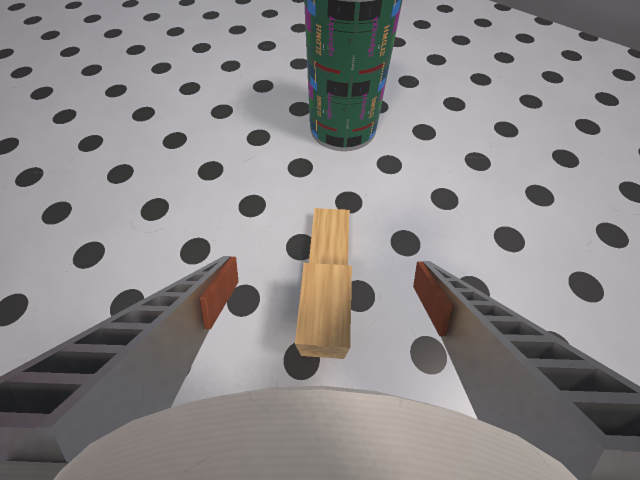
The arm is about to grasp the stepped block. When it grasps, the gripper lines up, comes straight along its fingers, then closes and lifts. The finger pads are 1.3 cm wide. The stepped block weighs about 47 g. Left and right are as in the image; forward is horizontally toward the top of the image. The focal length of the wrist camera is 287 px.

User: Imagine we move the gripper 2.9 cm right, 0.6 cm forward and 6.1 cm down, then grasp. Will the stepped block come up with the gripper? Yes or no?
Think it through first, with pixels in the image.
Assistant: Open fingertips: [308, 296] and [431, 300]
Their height above the table: 1.9 cm
Way in: a finger hits the stepped block at [301, 343].
Answer: No
